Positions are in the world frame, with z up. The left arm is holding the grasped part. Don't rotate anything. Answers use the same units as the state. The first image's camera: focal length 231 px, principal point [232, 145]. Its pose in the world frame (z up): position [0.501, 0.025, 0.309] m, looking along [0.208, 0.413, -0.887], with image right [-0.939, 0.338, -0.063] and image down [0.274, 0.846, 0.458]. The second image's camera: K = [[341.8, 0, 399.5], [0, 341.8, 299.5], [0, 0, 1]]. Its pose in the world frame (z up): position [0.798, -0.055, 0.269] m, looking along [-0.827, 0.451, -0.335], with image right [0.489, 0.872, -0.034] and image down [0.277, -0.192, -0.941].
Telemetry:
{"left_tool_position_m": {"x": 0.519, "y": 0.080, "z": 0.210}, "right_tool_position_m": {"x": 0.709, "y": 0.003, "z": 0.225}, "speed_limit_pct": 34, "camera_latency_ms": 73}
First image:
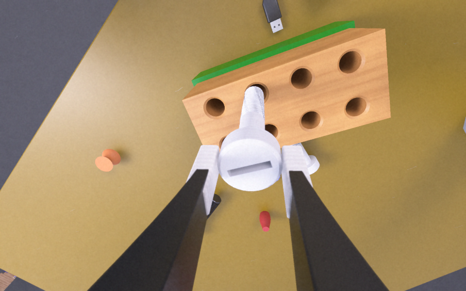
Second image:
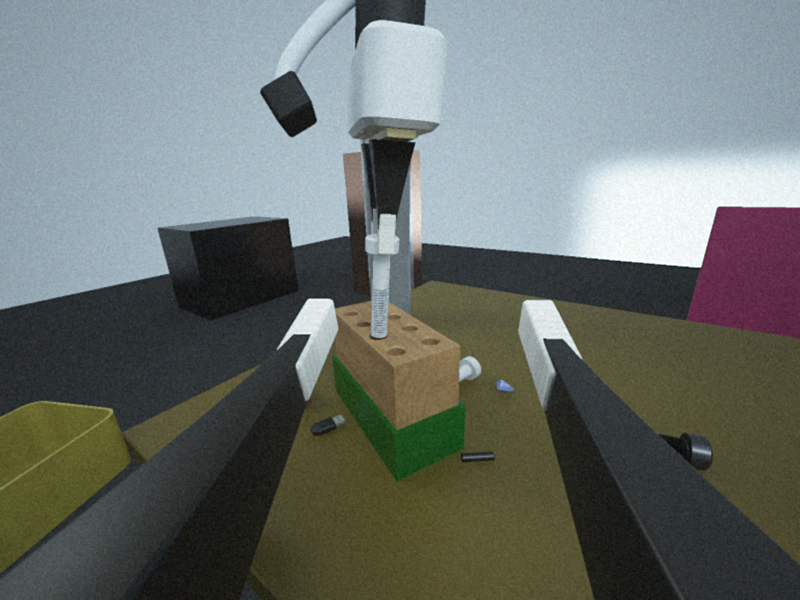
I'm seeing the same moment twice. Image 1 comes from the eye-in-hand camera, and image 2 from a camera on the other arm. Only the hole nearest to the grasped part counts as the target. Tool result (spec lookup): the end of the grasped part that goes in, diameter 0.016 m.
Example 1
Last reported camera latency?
73 ms
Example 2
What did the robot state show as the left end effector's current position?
{"x": 0.519, "y": 0.080, "z": 0.210}
